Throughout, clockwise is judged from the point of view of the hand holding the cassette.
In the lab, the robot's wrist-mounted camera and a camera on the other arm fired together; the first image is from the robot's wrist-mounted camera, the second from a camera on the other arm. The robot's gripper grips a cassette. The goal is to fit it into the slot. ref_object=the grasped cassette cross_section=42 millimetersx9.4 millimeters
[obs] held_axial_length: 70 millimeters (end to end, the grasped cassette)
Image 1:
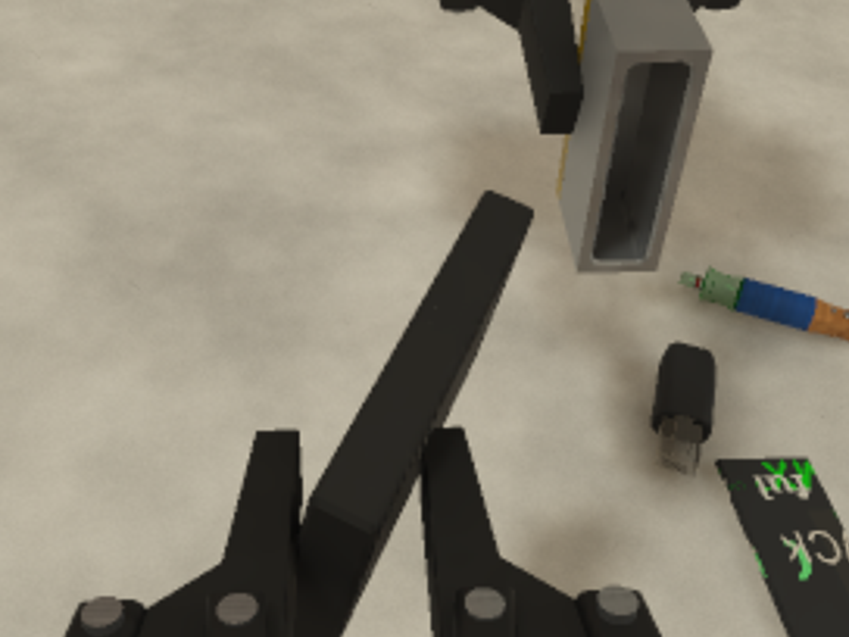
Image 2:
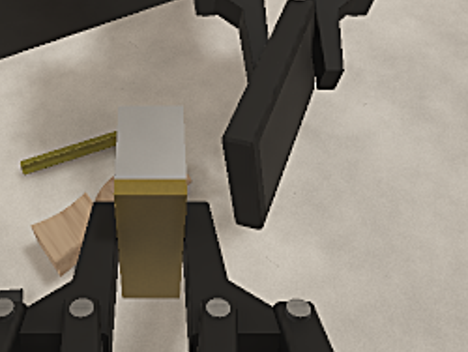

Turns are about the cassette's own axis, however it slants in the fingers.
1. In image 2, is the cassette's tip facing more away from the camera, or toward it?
toward
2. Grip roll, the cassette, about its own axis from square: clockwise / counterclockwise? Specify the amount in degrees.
clockwise, 12°
